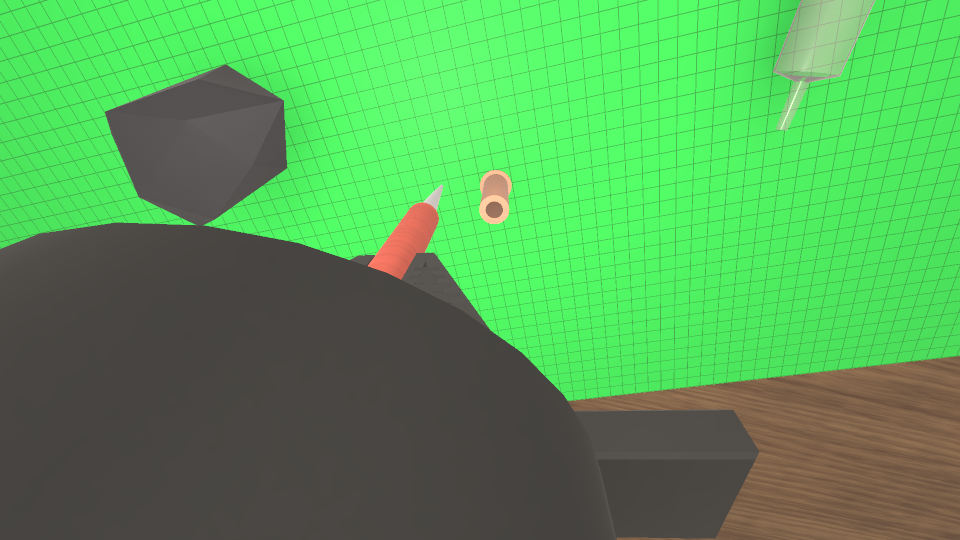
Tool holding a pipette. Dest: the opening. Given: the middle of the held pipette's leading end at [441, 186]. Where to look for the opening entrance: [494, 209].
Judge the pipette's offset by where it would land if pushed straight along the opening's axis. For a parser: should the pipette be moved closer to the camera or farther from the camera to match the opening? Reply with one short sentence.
It should be moved farther from the camera.
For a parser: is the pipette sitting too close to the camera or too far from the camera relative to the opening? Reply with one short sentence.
It is too close to the camera.
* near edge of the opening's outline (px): [496, 201]
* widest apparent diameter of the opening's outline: 17 px
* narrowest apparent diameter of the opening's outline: 17 px
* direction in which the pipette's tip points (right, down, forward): [0.05, -0.44, 0.90]
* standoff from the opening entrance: 0.2 mm
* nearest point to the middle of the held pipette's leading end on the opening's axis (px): [494, 210]
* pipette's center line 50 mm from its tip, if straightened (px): [418, 225]
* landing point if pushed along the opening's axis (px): [441, 186]
